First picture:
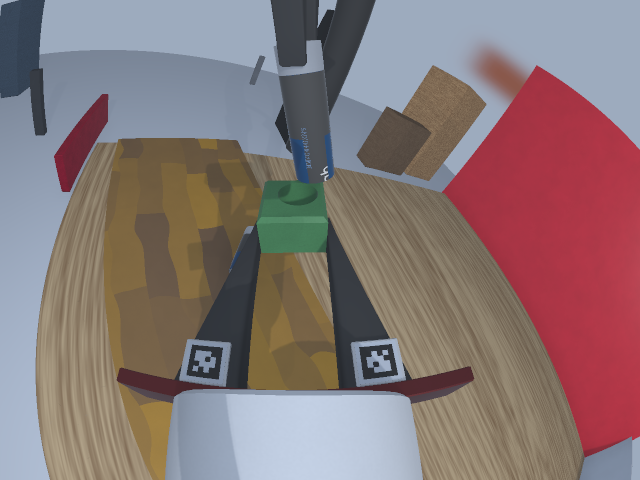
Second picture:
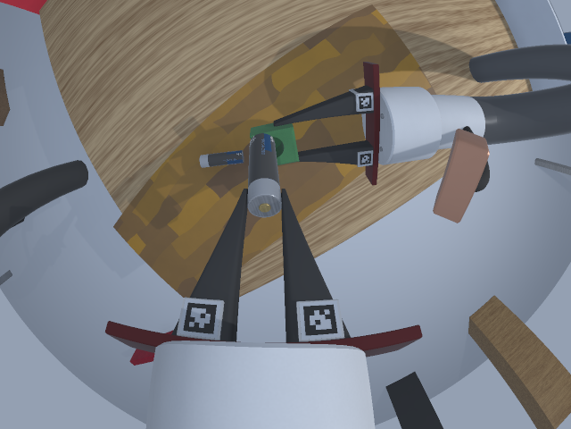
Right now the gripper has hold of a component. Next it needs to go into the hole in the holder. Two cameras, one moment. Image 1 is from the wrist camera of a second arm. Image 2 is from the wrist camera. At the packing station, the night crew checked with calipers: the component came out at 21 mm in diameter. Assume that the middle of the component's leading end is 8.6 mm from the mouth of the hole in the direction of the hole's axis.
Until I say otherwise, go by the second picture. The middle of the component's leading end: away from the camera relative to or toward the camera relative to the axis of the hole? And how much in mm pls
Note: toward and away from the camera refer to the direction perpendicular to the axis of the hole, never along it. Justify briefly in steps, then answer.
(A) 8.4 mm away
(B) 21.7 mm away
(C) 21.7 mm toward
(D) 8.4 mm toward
The second picture: tip at [262, 143], hole at [271, 148]
The first picture: tip at [315, 174], hole at [297, 193]
Let g be the gap along the axis, d the offset away from the second picture's camera, and s the offset to the right in the second picture
s ≈ -7.8 mm
In the second picture it looks -4.2 mm out along the axis: 0.43 g + 0.9 d + 0.04 s = -4.2
In the first picture it looks 10.5 mm out along the axis: 0.83 g + 0.11 d - 0.55 s = 10.5
Solving: g = 8.6 mm, d = -8.4 mm
So: D
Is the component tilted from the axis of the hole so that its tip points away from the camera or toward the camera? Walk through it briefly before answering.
If it were straight, the component would be seen about 24° from end-on
It's seen about 32° from end-on
Its back end leans 32 - 24 = 8° away from the camera, so its tip points toward the camera
So: Toward
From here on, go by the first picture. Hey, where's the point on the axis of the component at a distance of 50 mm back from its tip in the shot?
[302, 83]
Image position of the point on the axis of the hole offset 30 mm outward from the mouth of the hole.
[297, 142]
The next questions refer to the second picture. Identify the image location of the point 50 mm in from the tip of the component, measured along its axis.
[263, 184]
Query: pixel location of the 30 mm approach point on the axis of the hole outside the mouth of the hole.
[273, 164]
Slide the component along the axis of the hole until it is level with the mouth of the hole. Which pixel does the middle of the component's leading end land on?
[262, 139]
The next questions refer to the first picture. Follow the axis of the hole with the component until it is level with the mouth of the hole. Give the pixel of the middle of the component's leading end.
[314, 187]
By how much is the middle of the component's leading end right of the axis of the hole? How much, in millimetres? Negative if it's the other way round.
9.4
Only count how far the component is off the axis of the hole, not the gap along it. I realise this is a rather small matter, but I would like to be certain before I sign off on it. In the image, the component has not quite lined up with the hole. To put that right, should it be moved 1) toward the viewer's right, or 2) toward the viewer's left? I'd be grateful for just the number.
2
